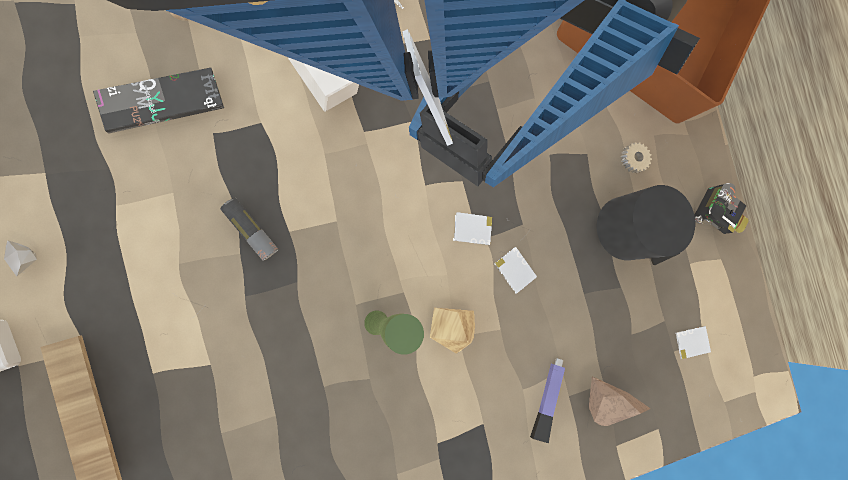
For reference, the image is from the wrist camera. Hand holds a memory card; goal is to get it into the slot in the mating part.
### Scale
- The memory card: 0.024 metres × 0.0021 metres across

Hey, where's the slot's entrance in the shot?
(452, 125)
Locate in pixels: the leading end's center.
(443, 121)
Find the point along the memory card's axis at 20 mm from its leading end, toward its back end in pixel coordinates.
(424, 80)
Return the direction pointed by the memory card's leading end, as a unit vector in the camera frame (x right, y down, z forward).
[0.34, 0.49, 0.80]
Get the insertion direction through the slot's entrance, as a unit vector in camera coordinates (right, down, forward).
[0.10, 0.32, 0.94]
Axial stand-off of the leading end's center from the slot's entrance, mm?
9.1 mm
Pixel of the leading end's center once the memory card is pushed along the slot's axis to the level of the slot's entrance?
(444, 134)
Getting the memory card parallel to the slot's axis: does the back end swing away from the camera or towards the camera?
towards
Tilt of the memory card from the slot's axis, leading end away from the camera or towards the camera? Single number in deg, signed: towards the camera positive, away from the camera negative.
14
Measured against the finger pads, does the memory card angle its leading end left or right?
right
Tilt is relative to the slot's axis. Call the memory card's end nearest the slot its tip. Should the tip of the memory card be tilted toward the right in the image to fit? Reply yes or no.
no
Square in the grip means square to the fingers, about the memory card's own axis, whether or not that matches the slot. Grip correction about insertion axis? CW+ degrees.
+10°
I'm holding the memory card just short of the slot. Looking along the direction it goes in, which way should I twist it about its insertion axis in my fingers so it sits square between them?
Clockwise
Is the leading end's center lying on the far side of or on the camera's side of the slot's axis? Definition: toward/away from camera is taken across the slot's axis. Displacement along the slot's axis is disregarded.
camera's side
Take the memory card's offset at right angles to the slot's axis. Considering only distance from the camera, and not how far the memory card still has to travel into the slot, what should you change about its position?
Move it farther from the camera
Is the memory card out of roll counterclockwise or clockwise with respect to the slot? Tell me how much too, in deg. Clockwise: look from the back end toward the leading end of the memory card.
36 degrees clockwise
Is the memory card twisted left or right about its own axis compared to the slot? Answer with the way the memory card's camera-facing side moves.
left
